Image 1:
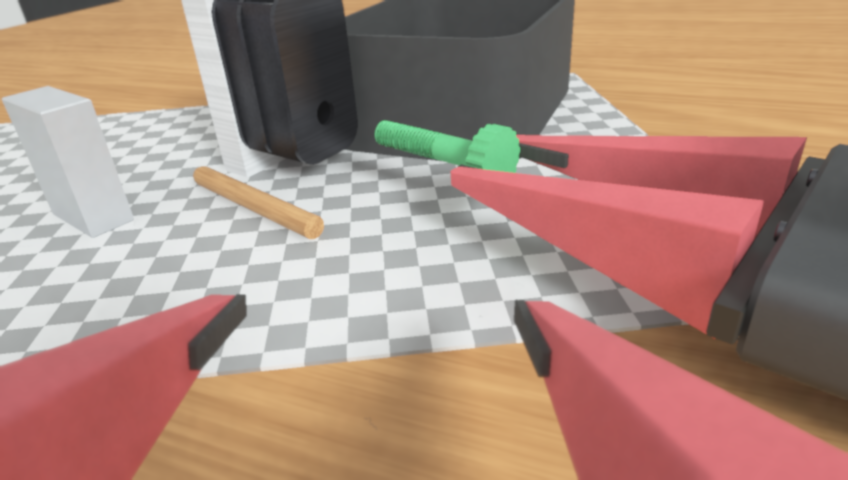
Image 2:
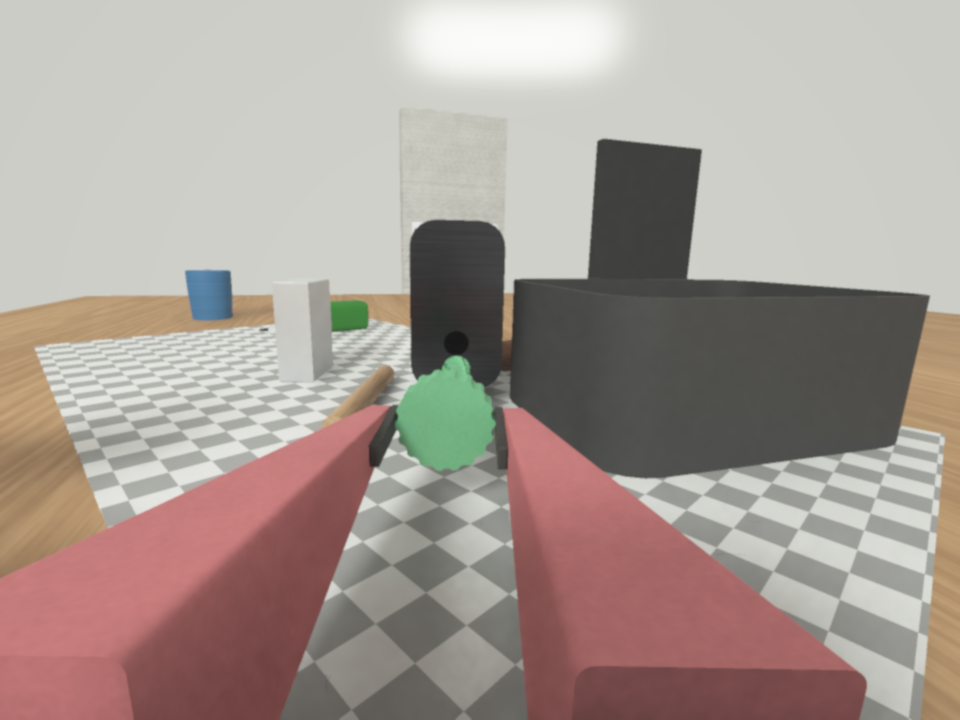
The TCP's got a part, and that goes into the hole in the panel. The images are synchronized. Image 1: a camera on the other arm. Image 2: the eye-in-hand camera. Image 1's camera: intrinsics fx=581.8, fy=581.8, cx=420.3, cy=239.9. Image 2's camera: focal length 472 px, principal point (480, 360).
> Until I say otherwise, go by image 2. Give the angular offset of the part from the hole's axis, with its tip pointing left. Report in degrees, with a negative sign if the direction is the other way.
-5
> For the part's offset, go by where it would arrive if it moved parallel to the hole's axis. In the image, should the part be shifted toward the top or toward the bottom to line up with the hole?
Toward the top
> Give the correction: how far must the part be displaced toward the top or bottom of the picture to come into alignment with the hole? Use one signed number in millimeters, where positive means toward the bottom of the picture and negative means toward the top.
-3.2 mm
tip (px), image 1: (383, 132)
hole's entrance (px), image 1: (325, 112)
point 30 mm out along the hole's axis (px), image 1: (380, 123)
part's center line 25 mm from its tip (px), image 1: (431, 144)
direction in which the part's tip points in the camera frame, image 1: [-0.76, -0.29, 0.58]
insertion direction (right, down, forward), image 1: [-0.82, -0.25, 0.52]
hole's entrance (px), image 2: (456, 343)
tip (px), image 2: (456, 369)
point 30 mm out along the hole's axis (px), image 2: (459, 359)
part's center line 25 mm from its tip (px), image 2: (452, 388)
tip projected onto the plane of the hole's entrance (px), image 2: (453, 350)
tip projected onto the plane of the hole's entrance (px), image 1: (325, 120)
